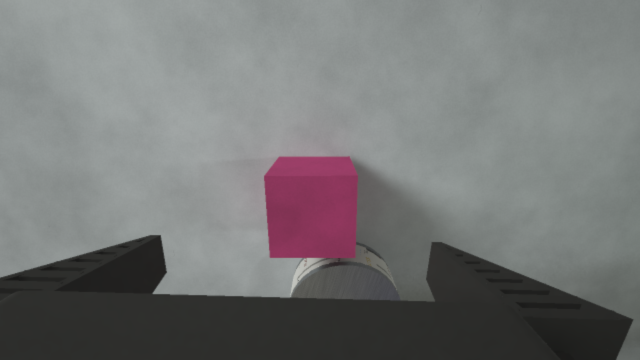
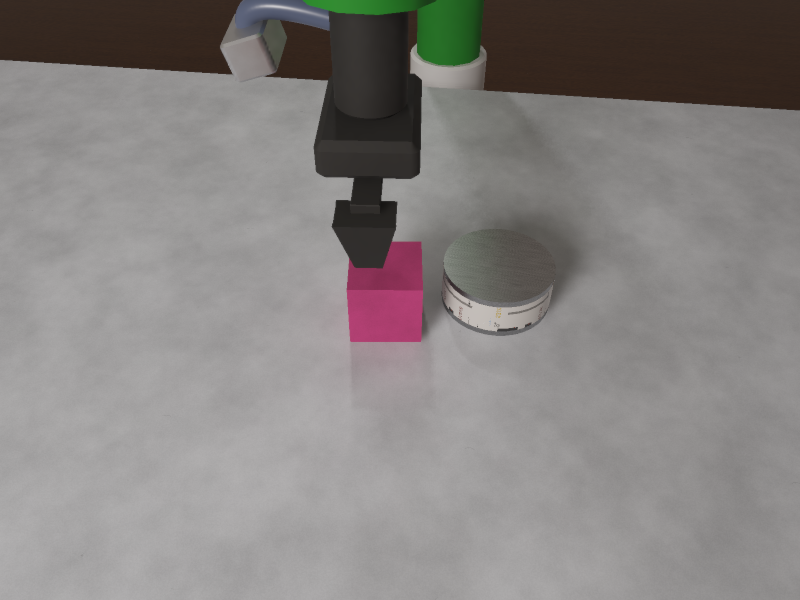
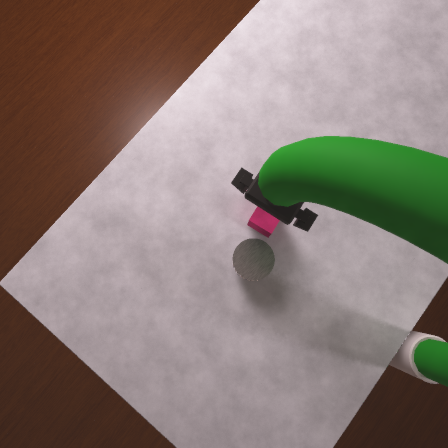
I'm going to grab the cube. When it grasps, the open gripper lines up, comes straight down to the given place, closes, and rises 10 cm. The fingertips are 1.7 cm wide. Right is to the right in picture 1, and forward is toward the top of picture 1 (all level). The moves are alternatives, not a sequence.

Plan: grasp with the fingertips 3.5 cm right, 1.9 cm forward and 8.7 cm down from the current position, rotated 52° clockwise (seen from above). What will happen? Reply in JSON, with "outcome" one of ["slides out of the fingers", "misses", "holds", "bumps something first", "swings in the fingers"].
{"outcome": "slides out of the fingers"}

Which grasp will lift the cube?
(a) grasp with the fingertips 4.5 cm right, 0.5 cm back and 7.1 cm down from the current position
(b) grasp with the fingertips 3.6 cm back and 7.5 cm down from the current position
(b)

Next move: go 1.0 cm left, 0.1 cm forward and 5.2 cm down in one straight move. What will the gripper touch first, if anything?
Nothing

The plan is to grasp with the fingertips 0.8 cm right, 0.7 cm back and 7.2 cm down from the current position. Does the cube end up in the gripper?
Yes.

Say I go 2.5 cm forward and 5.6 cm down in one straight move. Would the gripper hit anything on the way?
No

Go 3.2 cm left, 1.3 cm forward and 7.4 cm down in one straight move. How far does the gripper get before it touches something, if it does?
About 5.9 cm

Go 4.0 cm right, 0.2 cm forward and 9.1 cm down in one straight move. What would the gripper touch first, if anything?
The cube

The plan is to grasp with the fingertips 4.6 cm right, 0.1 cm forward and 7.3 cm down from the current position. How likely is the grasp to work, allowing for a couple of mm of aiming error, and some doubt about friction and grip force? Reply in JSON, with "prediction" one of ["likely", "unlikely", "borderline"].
{"prediction": "unlikely"}

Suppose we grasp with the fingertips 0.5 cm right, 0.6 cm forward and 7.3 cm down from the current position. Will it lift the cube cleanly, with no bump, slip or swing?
Yes

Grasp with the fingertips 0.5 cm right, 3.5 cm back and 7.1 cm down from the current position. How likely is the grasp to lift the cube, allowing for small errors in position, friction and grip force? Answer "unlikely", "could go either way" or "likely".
likely

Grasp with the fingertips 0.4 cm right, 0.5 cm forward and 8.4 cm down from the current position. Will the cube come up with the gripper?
Yes

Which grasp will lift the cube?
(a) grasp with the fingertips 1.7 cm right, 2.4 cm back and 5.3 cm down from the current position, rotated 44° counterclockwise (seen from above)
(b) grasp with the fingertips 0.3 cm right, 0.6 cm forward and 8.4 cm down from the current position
(b)

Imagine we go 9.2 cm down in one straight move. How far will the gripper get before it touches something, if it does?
All the way
